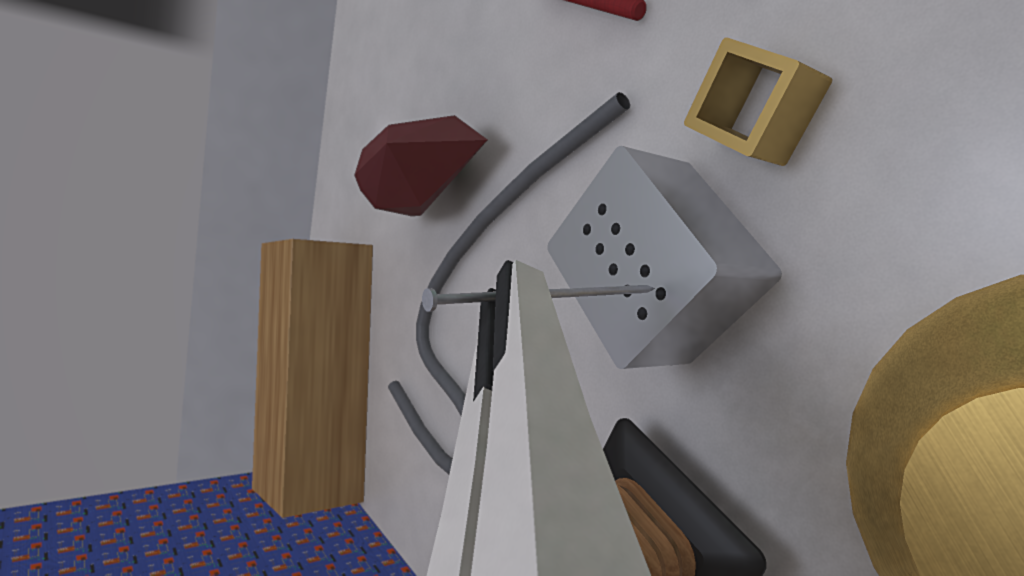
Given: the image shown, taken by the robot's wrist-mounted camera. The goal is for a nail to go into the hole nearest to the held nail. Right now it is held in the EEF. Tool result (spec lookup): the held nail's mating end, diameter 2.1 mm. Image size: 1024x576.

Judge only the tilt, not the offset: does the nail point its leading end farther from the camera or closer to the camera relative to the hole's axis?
closer
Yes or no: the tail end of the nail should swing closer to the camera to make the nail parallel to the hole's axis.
yes
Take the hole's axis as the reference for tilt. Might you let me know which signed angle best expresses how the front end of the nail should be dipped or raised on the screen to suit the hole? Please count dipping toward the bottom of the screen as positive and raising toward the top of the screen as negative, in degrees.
+4°
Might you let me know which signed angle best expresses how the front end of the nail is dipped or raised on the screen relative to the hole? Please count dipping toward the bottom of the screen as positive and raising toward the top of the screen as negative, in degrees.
-4°
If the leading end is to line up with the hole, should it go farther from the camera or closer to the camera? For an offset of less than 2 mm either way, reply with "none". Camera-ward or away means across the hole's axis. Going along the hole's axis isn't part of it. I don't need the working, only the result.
none
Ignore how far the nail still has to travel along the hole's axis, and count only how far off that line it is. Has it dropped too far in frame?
No
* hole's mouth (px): (660, 293)
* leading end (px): (654, 288)
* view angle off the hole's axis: 39°
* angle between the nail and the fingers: 60°
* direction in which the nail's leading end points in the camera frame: [0.81, -0.03, 0.59]
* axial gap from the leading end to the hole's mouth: 1.3 mm
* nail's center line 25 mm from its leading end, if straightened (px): (587, 285)
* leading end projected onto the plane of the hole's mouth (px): (657, 288)
